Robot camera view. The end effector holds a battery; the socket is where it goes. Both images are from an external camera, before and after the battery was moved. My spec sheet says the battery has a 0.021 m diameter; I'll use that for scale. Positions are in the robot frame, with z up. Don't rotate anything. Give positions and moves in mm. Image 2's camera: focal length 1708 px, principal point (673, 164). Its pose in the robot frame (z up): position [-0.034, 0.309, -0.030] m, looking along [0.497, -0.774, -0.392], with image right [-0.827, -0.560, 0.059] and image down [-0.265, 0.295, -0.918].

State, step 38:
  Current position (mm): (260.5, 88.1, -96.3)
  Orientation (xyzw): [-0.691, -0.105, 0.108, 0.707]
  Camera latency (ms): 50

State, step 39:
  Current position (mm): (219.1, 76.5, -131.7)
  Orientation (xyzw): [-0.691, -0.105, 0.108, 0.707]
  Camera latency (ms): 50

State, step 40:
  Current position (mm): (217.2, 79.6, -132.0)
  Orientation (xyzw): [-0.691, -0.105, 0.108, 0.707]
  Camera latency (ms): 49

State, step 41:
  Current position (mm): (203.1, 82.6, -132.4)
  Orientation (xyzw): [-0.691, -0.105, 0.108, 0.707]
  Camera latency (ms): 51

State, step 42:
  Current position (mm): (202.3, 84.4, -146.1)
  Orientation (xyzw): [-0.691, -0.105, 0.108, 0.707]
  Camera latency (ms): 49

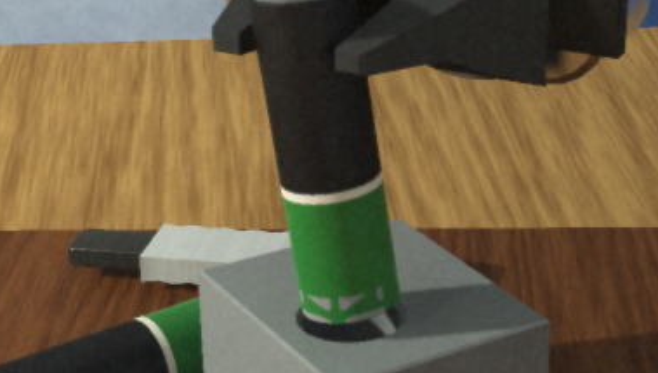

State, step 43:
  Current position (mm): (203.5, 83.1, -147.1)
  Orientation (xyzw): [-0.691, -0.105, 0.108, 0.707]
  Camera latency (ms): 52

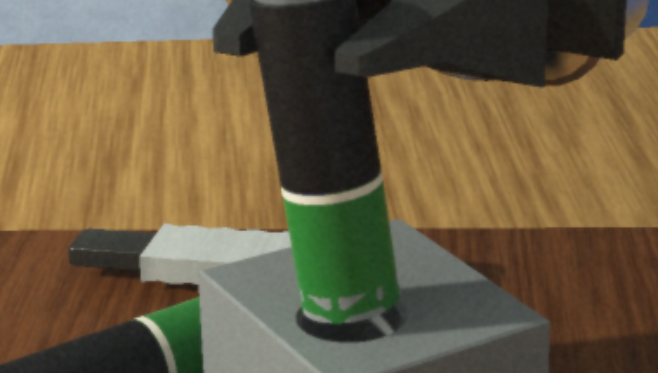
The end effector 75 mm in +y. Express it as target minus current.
(0.0, 75.0, 0.0)
